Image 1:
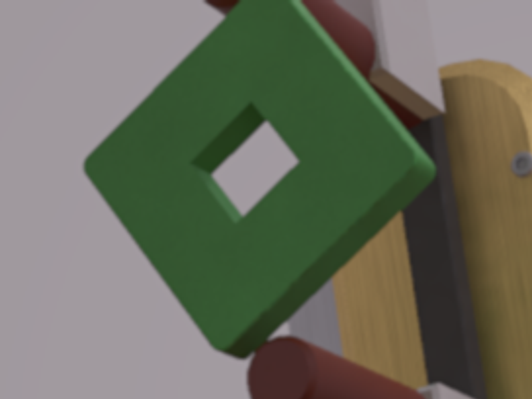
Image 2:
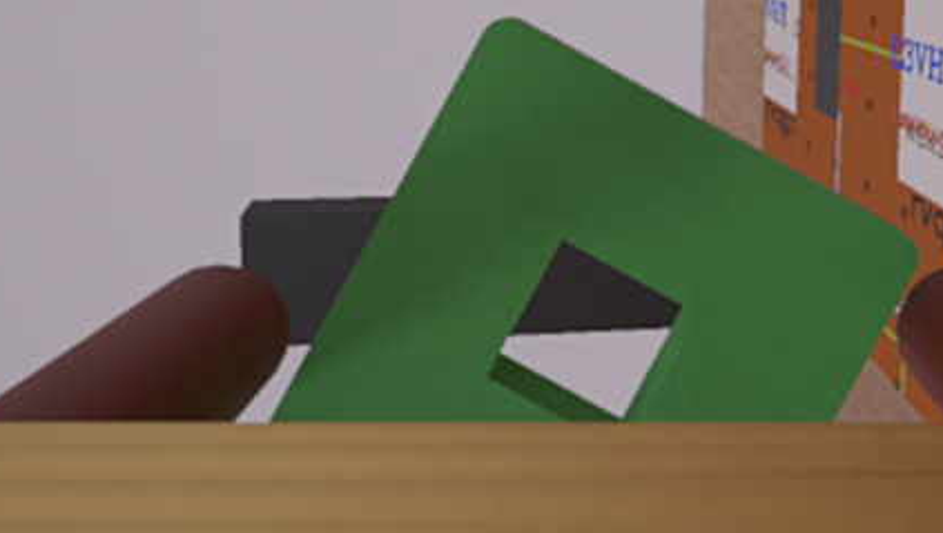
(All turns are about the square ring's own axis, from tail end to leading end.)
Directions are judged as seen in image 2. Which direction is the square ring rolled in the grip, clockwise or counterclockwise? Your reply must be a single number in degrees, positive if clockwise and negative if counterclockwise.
29
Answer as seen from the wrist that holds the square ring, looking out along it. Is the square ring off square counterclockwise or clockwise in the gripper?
Clockwise
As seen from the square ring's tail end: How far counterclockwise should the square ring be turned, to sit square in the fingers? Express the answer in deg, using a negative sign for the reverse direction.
29
